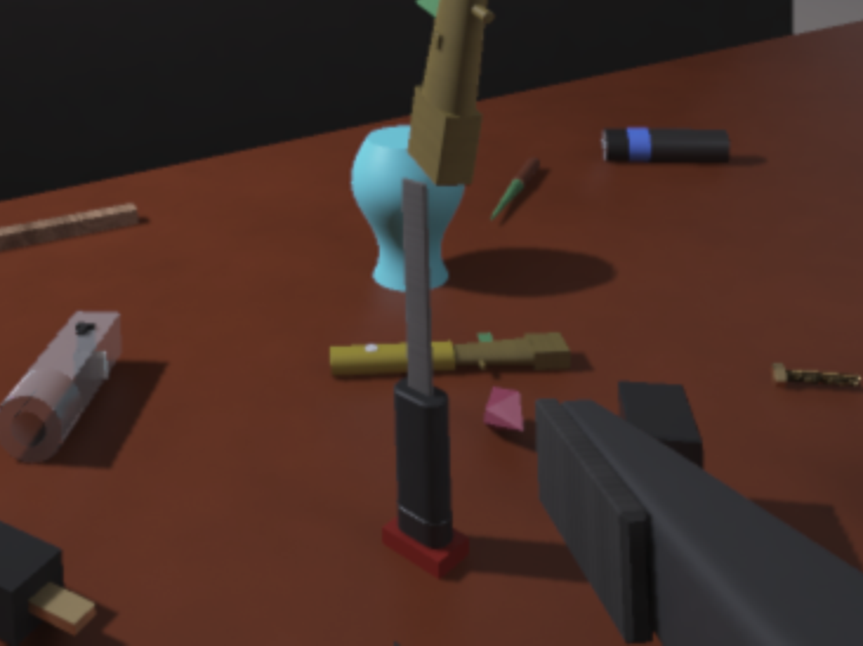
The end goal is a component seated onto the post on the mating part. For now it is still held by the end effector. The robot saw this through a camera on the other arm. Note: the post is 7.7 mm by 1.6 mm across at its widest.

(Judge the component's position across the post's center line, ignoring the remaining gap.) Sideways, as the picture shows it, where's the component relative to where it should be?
Too far right
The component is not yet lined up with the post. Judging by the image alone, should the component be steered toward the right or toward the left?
Toward the left
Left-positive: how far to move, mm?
4.9 mm
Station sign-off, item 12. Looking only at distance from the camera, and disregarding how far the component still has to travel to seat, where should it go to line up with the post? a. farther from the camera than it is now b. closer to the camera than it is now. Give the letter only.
a
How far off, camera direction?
73.3 mm too close to the camera.
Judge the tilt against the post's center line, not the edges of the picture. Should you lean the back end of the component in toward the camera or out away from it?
away
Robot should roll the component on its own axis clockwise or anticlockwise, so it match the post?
anticlockwise
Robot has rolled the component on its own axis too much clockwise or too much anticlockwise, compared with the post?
clockwise
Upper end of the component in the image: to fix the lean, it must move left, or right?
left
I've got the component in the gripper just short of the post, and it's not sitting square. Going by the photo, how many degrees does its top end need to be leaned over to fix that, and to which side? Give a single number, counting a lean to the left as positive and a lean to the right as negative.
9°
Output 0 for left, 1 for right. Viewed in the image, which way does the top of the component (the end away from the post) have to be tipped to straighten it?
0
